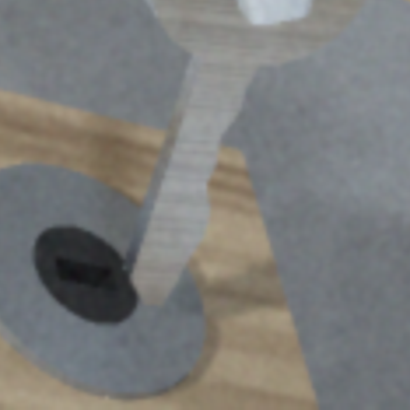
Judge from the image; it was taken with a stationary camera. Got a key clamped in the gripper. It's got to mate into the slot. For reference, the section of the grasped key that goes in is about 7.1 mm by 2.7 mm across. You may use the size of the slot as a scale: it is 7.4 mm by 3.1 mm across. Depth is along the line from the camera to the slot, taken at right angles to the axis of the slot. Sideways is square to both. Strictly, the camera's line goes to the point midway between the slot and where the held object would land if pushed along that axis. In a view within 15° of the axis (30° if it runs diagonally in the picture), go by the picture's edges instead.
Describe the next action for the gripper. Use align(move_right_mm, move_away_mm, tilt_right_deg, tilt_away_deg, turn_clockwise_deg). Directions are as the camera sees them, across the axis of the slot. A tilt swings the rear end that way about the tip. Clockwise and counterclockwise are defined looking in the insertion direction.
align(-6.8, -0.1, 19, -7, -1)
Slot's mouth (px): (85, 274)
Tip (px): (149, 298)
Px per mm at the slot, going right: 9.3
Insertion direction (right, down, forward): [-0.55, 0.74, 0.39]
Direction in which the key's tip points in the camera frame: [-0.30, 0.93, 0.22]
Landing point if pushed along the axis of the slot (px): (134, 315)
